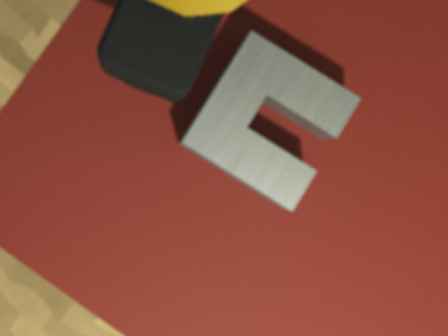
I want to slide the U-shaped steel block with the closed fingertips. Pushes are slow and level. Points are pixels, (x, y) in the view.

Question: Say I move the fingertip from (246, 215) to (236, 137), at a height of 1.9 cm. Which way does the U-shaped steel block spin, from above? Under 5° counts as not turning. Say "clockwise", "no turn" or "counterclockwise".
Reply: clockwise
